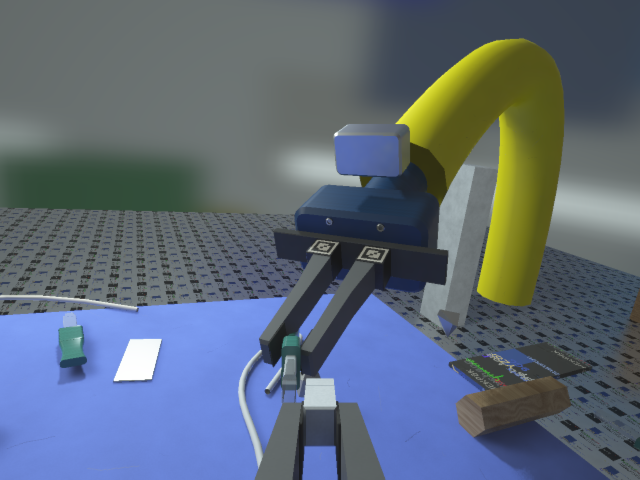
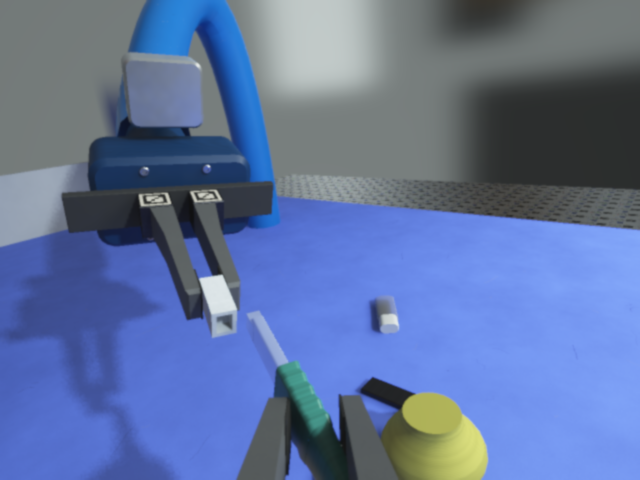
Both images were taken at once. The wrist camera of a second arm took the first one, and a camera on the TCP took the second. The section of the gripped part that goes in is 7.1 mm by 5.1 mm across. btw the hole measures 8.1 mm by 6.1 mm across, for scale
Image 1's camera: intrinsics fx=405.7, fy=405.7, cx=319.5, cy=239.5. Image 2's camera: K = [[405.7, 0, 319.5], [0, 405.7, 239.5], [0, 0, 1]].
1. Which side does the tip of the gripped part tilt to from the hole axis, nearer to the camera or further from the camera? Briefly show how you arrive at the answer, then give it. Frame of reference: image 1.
Tip at (289, 394)
50 mm back along its center line: (291, 357)
If it were straight, that would be at (297, 353)
The difference has a component of 4.0 px further from the camera
At about 2.14 px/mm, that's 4.0 / 2.14 = 1.9 mm
Its rear end leans asin(1.9 / 50) = 2° that way, so its tip points nearer to the camera
Answer: nearer

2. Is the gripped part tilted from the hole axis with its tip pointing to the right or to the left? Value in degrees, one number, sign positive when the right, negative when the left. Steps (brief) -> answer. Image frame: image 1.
Tip at (289, 394)
50 mm back along its center line: (291, 357)
If it were straight, that would be at (297, 353)
The difference has a component of 5.2 px to the left
At about 2.14 px/mm, that's 5.2 / 2.14 = 2.4 mm
Its rear end leans asin(2.4 / 50) = 3° that way, so its tip points to the right
Answer: +3

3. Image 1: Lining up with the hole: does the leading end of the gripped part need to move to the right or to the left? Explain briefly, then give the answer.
Tip at (289, 394), hole at (320, 395)
Gap along the axis ≈ 0.4 mm
Pushed straight in, it lands at (288, 395)
Its miss has a component of 30.9 px to the left
Scale that way ≈ 2.91 px/mm
Offset = 30.9 / 2.91 = 10.6 mm
Answer: right

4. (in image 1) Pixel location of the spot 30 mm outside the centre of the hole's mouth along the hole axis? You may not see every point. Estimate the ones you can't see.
(320, 367)

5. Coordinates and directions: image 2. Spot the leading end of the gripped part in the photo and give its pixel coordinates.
(252, 318)

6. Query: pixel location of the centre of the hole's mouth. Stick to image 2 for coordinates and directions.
(224, 323)

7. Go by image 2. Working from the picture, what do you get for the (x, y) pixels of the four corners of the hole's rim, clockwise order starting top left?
(216, 316), (232, 313), (232, 330), (216, 333)

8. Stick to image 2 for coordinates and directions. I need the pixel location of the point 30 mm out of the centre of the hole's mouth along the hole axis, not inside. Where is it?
(246, 384)

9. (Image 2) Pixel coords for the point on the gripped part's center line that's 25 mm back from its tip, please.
(277, 366)

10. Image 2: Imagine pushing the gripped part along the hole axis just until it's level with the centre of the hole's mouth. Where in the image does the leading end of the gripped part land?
(252, 318)
